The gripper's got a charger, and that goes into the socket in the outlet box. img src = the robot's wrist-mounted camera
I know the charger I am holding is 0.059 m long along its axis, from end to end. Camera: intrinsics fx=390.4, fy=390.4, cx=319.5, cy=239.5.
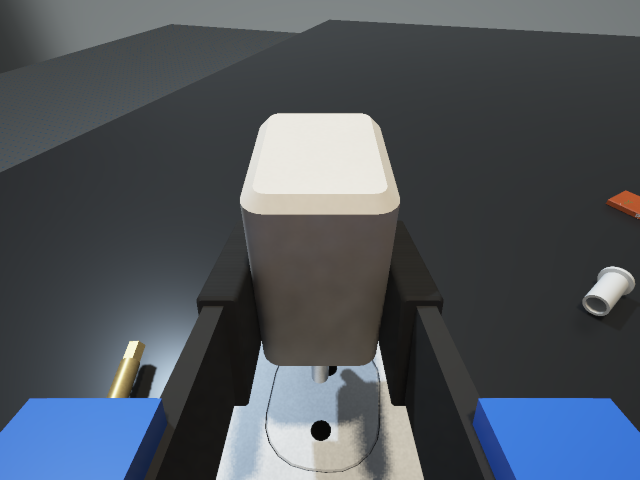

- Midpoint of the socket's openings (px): [324, 397]
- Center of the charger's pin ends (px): [319, 345]
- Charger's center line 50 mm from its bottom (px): [319, 191]
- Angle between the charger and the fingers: 75°
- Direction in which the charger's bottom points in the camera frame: [0.00, 0.77, 0.64]
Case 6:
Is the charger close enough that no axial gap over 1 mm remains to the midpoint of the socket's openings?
No
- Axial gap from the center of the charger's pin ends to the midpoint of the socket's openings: 15.4 mm
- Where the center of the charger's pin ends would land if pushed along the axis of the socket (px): [321, 376]
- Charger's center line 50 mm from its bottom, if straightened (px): [310, 190]
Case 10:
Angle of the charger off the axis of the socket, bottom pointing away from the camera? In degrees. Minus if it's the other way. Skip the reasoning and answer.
1
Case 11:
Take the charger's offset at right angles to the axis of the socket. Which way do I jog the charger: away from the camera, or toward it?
toward
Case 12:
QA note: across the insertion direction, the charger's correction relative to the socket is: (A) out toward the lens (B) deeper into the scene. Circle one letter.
A
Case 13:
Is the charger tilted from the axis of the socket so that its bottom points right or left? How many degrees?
Left, 2°
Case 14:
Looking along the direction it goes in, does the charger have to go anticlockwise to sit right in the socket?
No
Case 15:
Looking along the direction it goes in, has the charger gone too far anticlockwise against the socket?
Yes
